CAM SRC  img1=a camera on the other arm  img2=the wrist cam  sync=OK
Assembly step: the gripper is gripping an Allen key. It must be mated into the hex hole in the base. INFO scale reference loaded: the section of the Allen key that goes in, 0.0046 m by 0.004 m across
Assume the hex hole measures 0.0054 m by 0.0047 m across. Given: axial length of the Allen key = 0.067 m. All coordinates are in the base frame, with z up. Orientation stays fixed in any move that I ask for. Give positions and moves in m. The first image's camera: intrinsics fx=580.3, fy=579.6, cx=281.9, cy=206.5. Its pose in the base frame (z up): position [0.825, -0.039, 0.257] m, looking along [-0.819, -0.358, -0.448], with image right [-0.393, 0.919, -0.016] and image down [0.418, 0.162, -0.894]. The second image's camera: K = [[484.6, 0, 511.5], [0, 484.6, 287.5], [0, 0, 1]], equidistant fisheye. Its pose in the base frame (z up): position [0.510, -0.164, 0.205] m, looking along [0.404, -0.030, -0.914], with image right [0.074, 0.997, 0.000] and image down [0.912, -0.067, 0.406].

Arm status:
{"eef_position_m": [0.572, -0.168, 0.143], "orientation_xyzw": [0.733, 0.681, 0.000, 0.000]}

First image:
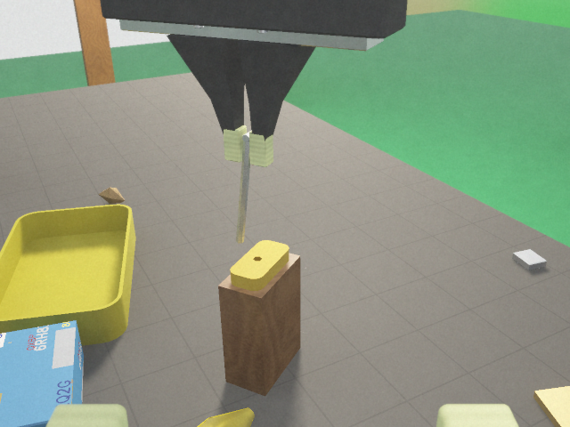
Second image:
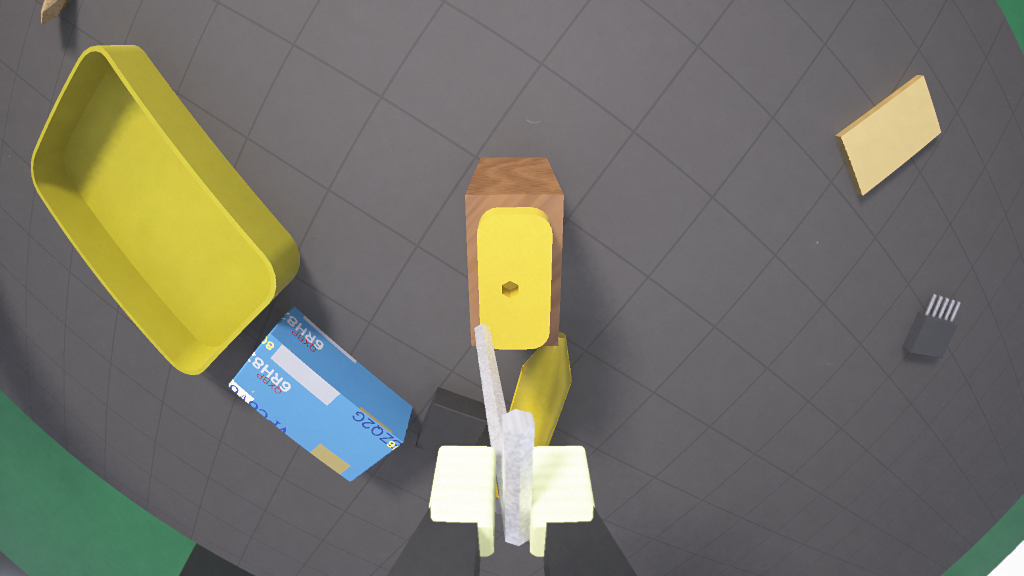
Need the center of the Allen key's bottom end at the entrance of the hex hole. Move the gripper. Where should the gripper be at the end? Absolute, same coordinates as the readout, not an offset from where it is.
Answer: [0.566, -0.160, 0.130]
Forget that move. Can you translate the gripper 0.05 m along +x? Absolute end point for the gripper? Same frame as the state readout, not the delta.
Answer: [0.622, -0.168, 0.143]
